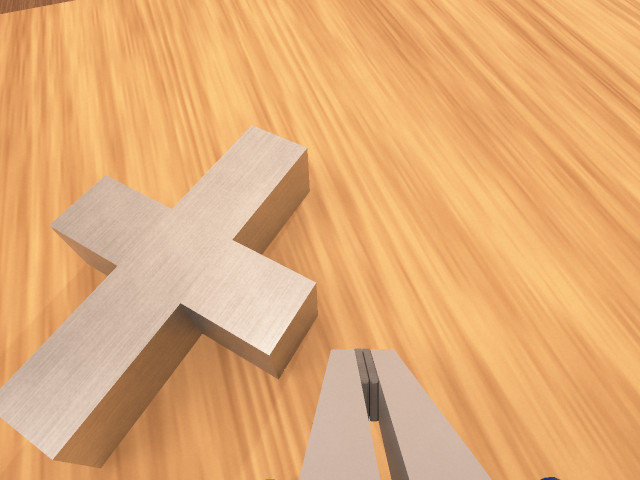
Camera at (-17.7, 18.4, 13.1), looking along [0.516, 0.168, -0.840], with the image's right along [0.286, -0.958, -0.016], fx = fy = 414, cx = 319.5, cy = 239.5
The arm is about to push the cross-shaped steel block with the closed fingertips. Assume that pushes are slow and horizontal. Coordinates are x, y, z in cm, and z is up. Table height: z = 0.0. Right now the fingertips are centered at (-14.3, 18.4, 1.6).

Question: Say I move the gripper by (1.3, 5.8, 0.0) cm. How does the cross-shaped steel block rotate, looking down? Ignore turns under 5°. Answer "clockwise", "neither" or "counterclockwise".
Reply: neither

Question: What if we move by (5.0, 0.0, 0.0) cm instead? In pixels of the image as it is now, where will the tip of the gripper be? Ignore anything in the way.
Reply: (396, 223)
